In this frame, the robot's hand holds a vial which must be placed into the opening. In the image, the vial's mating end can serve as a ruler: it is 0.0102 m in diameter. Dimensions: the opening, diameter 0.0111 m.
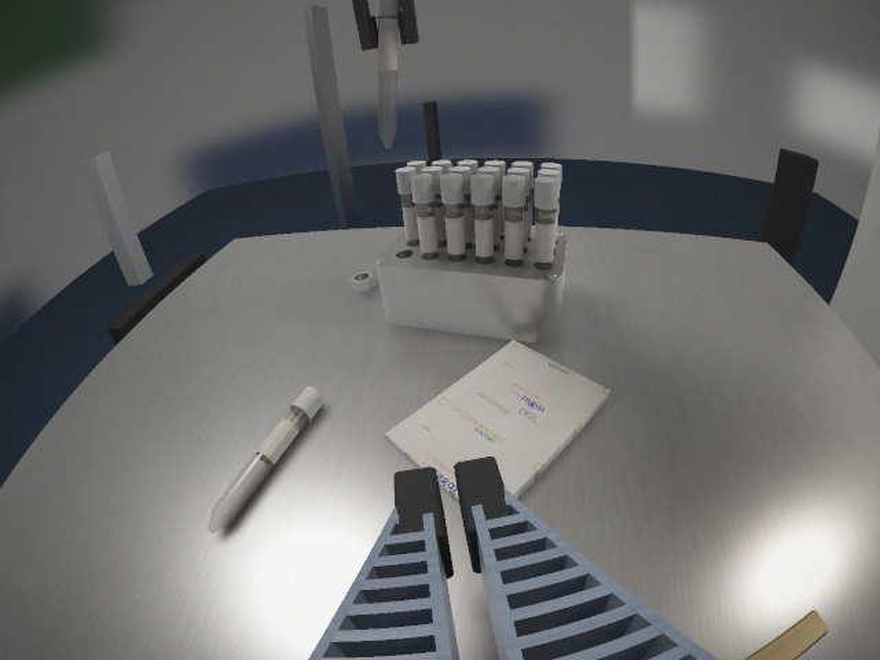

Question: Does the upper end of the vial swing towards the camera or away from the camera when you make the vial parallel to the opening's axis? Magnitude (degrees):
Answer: away, 1°

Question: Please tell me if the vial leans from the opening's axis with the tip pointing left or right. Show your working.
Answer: Tip at [387, 148]
50 mm back along its center line: [387, 60]
If it were straight, that would be at [376, 61]
The difference has a component of 11.2 px right
At about 1.92 px/mm, that's 11.2 / 1.92 = 5.8 mm
Its upper end leans asin(5.8 / 50) = 7° that way, so its tip points left
Final answer: left

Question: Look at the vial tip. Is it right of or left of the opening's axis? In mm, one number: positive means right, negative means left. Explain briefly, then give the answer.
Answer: Tip at [387, 148], opening at [404, 254]
Gap along the axis ≈ 65.5 mm
Pushed straight in, it lands at [402, 253]
Its miss has a component of 2.0 px left
Scale that way ≈ 1.63 px/mm
Offset = 2.0 / 1.63 = 1.2 mm
Final answer: -1.2
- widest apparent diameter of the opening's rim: 18 px
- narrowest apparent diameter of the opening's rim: 8 px
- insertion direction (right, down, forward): [0.08, 0.80, 0.59]
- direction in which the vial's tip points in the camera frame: [-0.03, 0.81, 0.59]
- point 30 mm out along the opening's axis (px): [398, 208]
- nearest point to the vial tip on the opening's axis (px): [390, 148]
